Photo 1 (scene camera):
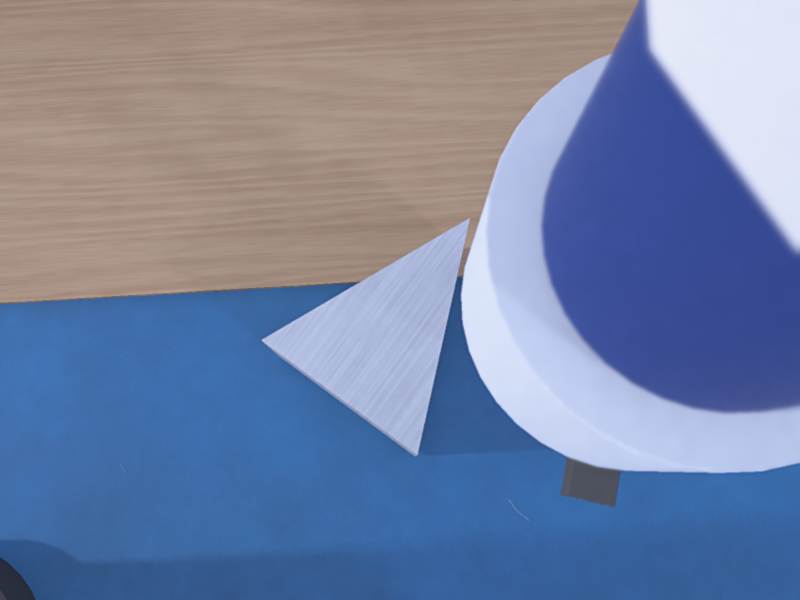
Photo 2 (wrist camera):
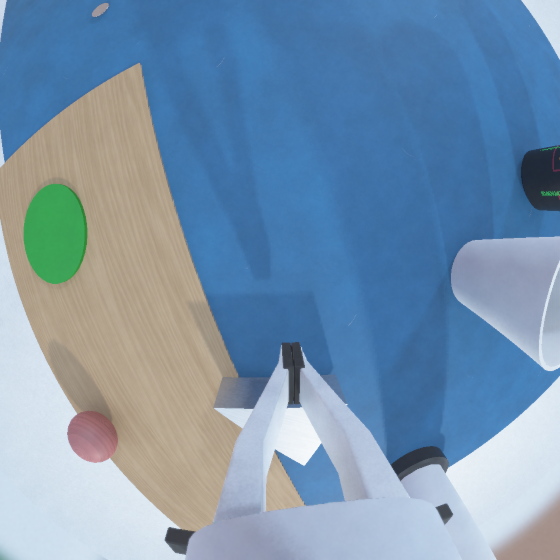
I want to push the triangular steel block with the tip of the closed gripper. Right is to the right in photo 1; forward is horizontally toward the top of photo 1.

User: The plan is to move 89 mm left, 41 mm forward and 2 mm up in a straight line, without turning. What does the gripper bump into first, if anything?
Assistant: The triangular steel block
